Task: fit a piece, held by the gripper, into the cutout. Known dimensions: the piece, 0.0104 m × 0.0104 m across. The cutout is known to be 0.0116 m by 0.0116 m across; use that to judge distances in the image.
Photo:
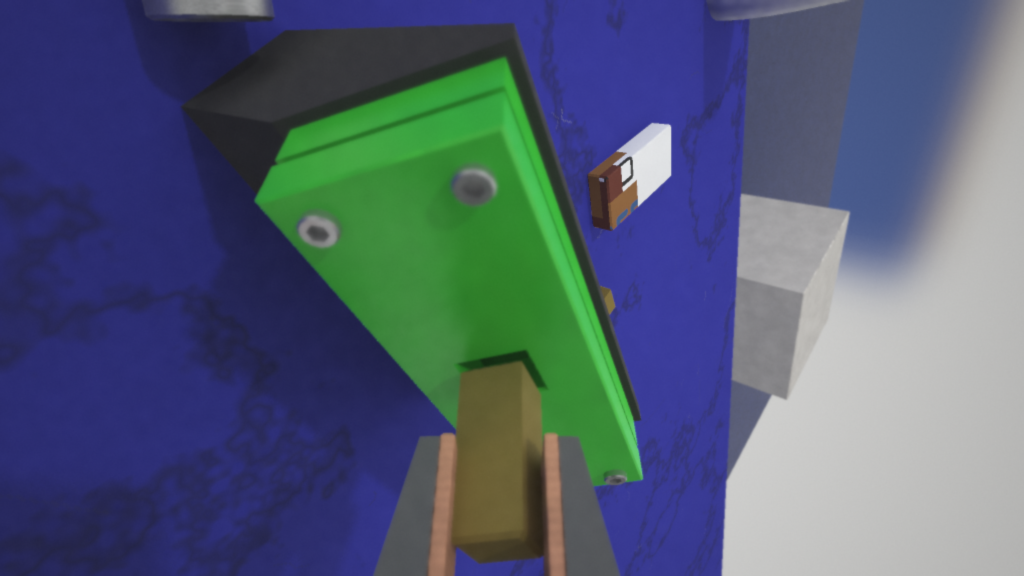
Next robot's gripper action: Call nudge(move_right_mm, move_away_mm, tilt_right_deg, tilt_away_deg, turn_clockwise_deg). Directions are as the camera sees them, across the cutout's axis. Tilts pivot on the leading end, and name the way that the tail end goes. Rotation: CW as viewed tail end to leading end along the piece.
nudge(0.1, 0.3, 0, 0, 0)
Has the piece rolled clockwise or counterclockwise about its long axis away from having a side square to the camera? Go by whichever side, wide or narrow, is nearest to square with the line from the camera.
Counterclockwise
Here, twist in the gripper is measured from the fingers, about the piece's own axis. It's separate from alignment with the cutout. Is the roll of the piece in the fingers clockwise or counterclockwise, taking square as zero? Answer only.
Counterclockwise
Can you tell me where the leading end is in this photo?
(501, 380)
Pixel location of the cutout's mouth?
(502, 377)
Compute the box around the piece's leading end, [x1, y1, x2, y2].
[466, 361, 535, 398]
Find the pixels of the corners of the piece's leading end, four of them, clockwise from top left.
(466, 370), (518, 361), (535, 389), (486, 398)
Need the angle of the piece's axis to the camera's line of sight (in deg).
58°
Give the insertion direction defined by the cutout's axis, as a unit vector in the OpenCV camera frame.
[0.00, -0.74, 0.67]
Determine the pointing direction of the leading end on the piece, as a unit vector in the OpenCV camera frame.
[0.01, -0.74, 0.67]
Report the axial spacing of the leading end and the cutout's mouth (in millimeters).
0.8 mm
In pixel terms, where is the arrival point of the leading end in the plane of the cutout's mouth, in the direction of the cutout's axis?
(501, 376)
